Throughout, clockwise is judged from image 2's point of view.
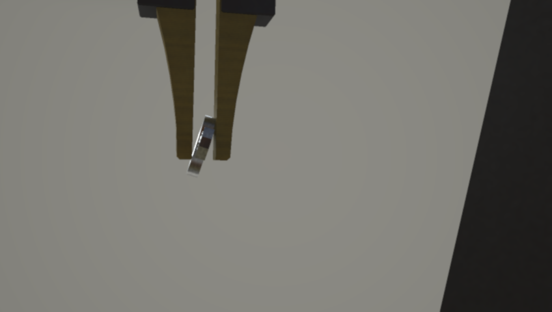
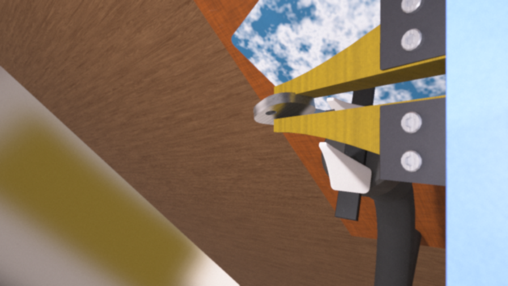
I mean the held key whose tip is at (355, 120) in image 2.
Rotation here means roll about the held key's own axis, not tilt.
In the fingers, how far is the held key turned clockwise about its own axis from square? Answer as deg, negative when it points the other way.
-16.4

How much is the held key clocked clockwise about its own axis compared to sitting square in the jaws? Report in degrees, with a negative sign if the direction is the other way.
-16.4

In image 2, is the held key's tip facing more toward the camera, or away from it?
Away
